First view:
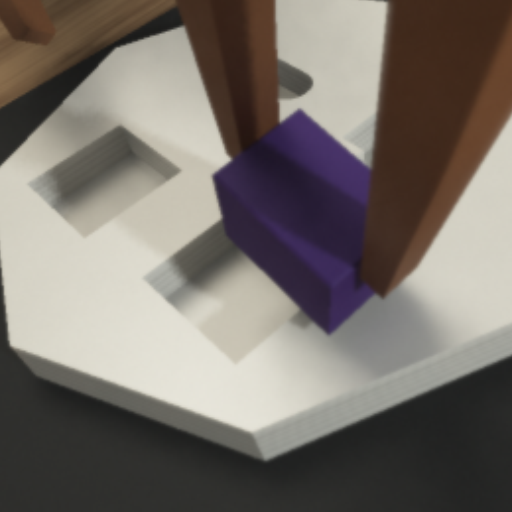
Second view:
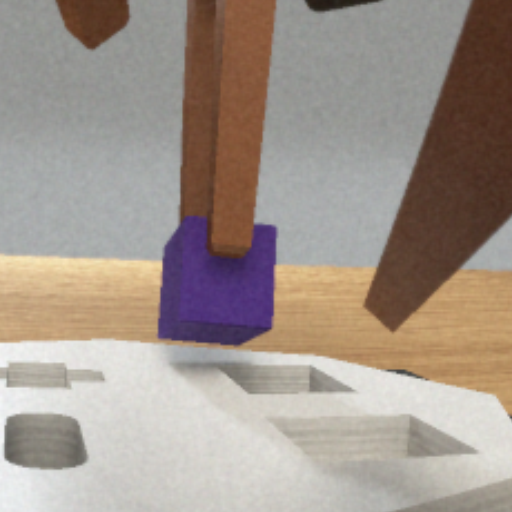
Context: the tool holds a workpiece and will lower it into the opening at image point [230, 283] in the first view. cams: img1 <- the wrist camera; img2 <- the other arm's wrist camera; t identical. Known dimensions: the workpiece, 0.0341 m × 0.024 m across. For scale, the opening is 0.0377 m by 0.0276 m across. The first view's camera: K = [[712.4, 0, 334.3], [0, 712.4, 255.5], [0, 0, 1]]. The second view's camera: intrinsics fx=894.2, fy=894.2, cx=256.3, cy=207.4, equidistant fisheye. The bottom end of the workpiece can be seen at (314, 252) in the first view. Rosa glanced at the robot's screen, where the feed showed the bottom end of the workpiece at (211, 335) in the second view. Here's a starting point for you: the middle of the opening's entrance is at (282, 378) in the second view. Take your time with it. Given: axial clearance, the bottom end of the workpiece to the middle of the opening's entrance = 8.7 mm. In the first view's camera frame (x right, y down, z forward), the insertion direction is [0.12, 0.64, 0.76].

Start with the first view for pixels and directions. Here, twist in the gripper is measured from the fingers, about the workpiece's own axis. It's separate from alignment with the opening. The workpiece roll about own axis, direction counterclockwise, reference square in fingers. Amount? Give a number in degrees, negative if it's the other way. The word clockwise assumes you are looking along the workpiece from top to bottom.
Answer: 0.0
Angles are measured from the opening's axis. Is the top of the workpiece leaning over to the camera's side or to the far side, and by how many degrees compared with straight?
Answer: To the camera's side, 16.1 degrees.
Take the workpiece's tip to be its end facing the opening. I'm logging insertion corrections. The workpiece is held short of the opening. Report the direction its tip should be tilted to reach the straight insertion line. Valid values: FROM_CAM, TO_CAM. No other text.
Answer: TO_CAM
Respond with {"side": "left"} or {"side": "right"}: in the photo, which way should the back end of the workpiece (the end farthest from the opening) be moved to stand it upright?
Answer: {"side": "left"}
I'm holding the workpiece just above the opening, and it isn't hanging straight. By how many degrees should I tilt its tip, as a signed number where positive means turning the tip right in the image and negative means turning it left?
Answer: 4.0°
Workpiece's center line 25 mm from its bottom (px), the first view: (314, 197)
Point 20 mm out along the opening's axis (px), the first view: (209, 228)
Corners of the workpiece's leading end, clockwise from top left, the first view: (230, 236), (301, 179), (399, 268), (328, 333)
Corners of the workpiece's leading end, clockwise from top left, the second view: (159, 338), (180, 322), (269, 330), (238, 345)
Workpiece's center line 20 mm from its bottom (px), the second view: (215, 262)
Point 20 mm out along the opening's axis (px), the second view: (286, 300)
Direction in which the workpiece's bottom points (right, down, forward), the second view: [-0.05, 0.96, -0.29]
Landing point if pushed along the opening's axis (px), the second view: (209, 367)
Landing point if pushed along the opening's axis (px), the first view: (319, 275)
